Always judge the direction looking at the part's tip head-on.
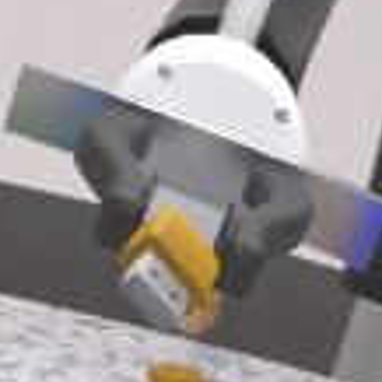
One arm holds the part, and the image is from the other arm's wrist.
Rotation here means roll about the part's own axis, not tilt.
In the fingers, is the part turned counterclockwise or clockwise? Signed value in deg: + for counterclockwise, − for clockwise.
-29
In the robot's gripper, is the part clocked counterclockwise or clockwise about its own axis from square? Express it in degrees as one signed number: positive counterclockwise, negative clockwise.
-29
